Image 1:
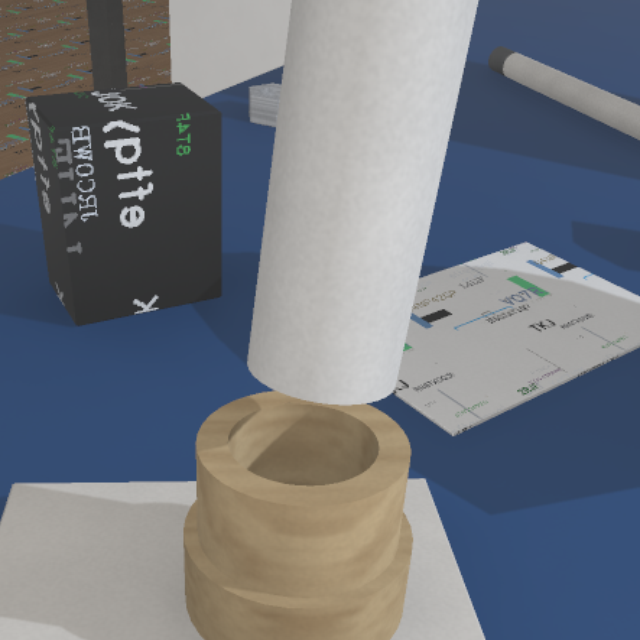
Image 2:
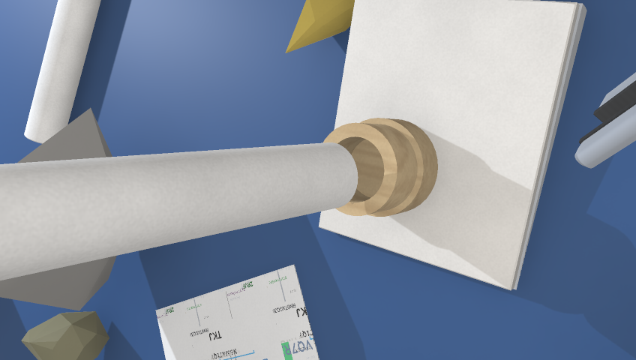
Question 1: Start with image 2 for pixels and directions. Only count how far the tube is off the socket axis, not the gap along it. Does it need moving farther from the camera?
No.
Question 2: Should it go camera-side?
Yes.
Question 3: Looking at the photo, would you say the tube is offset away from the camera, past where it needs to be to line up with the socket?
Yes
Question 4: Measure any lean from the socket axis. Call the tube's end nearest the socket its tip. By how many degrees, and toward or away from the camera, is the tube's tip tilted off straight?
6 degrees, toward the camera.
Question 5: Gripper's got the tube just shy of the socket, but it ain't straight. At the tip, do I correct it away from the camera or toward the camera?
Away
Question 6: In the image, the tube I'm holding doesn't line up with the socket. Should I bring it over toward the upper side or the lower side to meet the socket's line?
upper
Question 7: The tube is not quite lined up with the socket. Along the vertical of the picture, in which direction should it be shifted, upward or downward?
Upward
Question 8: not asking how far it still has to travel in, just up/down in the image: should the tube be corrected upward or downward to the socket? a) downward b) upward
b
